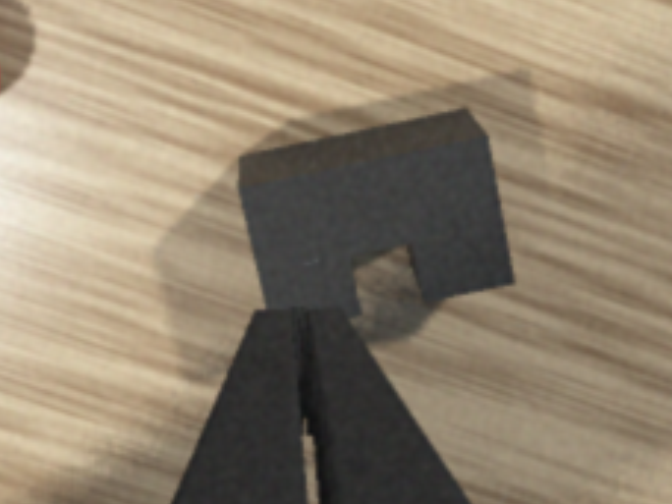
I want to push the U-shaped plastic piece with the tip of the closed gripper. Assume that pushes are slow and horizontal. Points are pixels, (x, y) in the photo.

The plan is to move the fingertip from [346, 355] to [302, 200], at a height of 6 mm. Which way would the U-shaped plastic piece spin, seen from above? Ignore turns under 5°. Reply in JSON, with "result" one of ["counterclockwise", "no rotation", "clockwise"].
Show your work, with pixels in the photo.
In the photo, it goes mostly up.
The center of mass is at [371, 212]. Projected to the push's height, it's at [367, 202].
The push's line passes left of the center of mass.
Pushing up, left of the center of mass, turns it clockwise.
Answer: {"result": "clockwise"}
